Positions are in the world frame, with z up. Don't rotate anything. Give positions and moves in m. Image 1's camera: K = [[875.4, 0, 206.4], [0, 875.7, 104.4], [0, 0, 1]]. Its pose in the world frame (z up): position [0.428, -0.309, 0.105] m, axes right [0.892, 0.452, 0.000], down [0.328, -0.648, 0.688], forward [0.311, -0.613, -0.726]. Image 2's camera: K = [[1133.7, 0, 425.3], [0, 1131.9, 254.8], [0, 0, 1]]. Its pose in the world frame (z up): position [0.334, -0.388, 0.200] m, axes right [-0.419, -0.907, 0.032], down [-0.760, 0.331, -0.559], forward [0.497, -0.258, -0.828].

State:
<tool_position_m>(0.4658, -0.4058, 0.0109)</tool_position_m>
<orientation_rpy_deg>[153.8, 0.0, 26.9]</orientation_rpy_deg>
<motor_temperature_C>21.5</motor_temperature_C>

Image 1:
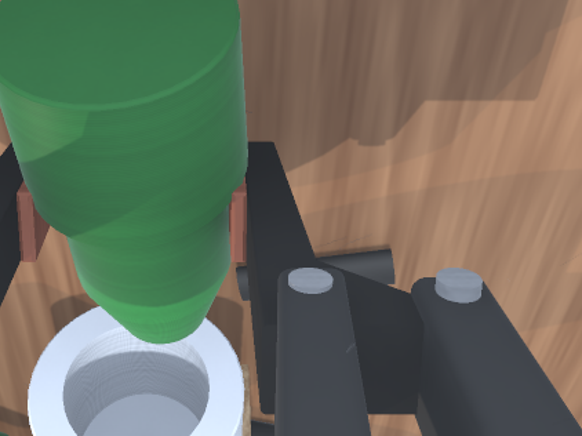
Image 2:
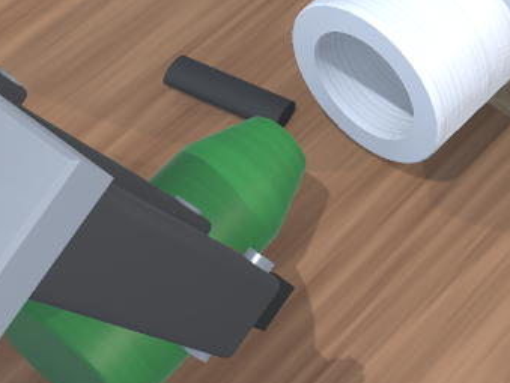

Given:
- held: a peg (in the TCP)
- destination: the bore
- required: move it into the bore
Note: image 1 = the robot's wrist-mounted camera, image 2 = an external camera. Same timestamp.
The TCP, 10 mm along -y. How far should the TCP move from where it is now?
(0.0000, -0.0100, 0.0000)
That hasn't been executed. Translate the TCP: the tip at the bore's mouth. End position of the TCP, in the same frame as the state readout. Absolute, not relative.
(0.4701, -0.4270, 0.0151)
